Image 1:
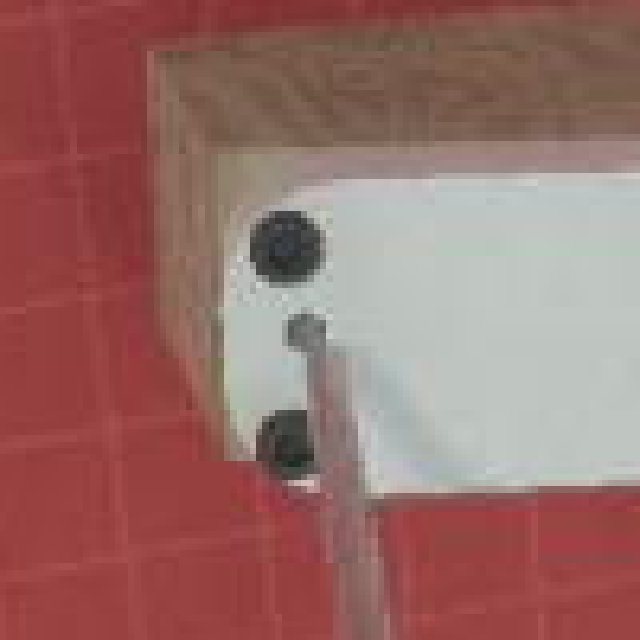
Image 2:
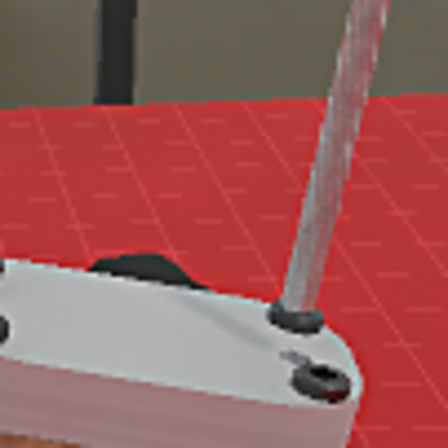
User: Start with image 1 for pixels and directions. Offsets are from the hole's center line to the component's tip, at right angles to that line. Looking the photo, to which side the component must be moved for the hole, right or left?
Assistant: Left
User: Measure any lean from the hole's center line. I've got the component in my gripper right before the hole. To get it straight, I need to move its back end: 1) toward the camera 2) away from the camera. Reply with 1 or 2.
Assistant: 1
